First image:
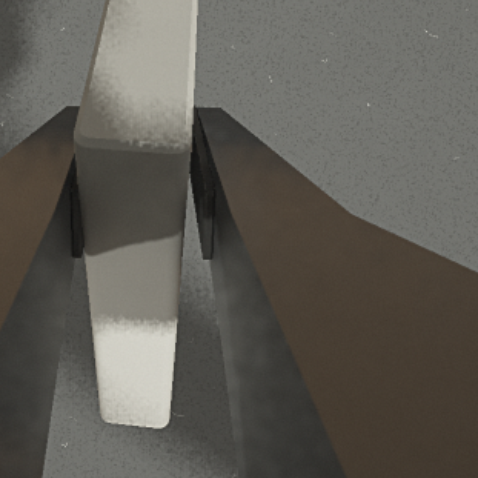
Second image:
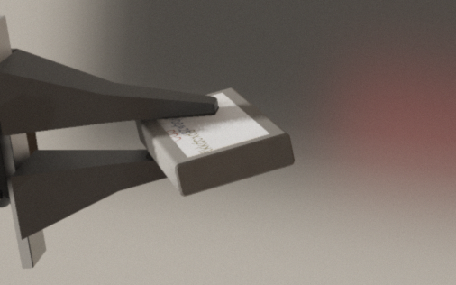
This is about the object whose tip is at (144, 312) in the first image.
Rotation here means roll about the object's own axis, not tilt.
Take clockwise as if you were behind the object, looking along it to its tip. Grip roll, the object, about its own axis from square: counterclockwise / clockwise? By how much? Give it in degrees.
clockwise, 5 degrees
